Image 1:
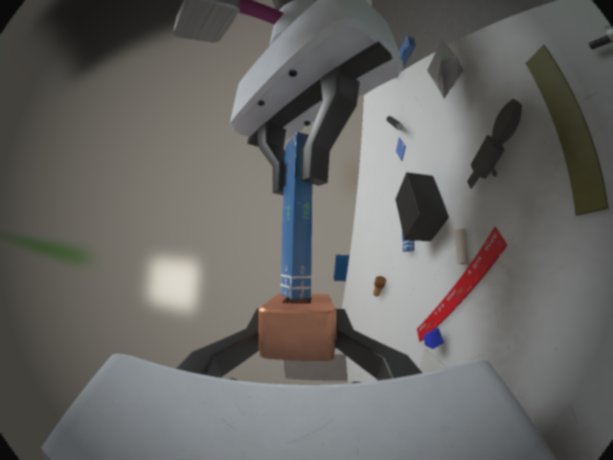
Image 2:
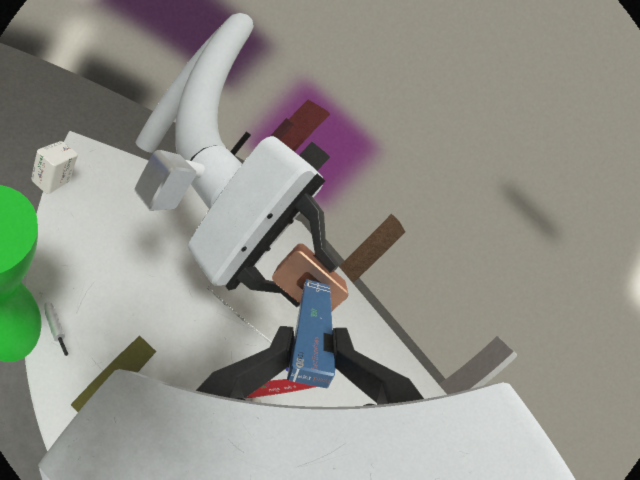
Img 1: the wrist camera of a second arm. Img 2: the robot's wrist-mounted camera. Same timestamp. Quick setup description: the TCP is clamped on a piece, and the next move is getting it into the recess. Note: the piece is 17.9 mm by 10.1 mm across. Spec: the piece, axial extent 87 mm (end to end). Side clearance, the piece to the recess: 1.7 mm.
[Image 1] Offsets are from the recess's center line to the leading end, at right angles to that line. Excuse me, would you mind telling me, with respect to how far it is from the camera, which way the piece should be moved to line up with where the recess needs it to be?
Nearer the camera
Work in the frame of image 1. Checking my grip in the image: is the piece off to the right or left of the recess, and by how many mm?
Left, 1.3 mm
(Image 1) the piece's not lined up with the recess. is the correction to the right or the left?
to the right
